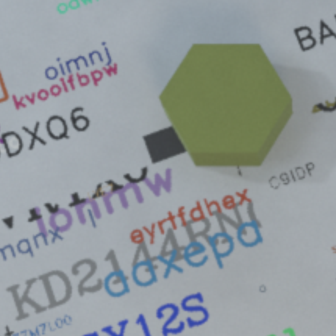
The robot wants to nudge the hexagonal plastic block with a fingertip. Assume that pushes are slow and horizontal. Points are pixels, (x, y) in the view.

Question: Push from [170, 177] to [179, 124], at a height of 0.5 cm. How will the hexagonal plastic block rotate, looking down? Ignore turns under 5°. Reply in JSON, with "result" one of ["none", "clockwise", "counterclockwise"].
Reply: {"result": "clockwise"}
